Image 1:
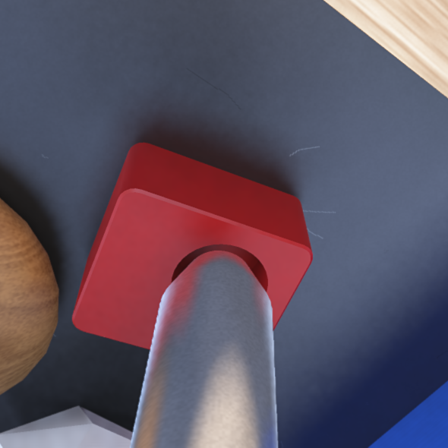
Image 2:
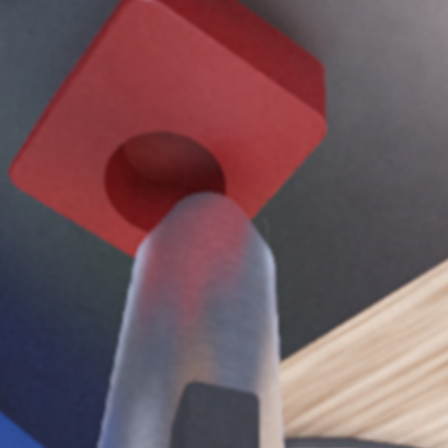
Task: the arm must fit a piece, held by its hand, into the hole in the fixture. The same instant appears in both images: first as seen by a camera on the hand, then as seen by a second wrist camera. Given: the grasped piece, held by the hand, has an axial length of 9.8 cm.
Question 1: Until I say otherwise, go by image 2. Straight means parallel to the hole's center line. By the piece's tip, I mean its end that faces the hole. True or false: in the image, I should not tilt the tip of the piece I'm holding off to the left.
True
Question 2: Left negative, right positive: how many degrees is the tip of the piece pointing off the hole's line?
-3.6°
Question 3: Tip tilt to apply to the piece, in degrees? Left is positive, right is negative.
-3.6°
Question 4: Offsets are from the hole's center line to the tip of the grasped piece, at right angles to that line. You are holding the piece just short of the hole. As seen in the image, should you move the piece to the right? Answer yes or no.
No
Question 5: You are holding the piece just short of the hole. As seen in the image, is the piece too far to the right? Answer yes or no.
Yes
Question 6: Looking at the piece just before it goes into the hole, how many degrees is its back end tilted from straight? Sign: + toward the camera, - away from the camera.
+3.1°
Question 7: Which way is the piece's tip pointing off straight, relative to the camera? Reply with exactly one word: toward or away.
away
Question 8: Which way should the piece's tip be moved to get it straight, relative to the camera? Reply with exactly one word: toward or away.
toward
